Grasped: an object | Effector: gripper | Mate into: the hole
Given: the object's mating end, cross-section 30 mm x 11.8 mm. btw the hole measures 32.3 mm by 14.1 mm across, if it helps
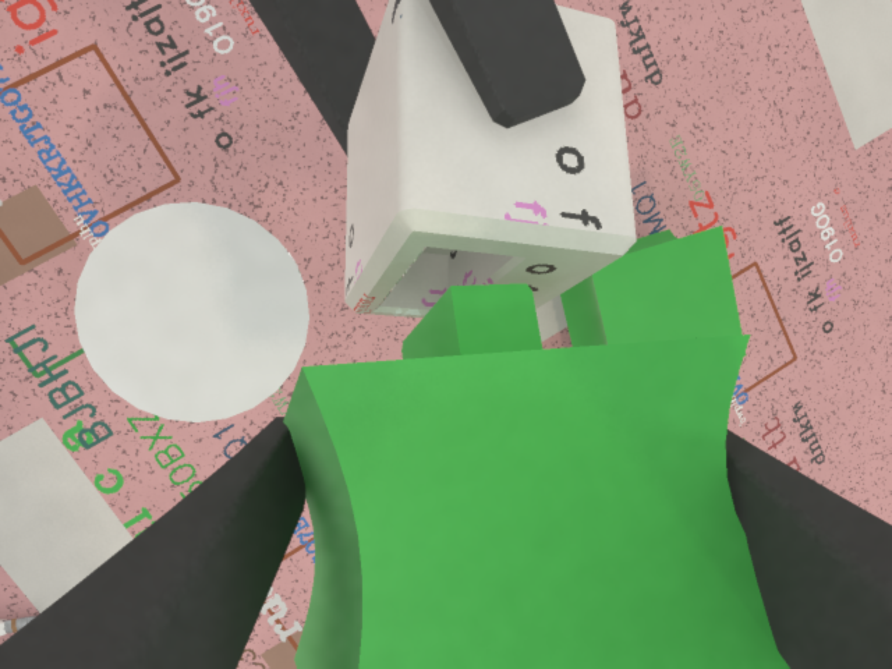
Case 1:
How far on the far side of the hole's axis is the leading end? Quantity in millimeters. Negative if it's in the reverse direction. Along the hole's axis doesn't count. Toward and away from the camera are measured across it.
-7

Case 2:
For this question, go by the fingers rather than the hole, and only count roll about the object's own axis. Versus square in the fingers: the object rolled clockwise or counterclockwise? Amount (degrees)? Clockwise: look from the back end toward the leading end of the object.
17° clockwise

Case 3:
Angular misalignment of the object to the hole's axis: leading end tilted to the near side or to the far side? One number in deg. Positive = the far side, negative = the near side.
0

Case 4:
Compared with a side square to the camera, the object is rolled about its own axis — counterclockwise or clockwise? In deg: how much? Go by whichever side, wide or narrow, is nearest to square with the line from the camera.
20° clockwise

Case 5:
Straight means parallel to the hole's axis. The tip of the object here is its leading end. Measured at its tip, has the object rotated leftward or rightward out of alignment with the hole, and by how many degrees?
Leftward, 7°
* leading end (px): [457, 315]
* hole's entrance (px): [440, 288]
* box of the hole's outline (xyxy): [379, 249, 518, 316]
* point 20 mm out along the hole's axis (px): [443, 403]
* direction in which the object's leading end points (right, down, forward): [-0.14, -0.96, 0.23]
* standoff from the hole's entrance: 7 mm
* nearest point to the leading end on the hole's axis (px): [441, 327]
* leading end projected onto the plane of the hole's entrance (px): [456, 273]
